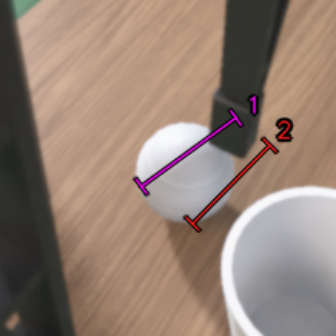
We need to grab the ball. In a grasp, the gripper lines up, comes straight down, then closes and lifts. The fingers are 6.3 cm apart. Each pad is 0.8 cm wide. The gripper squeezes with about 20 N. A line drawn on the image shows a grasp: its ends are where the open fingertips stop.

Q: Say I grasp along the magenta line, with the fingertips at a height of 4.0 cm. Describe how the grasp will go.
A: It slips out of the fingers as they lift.
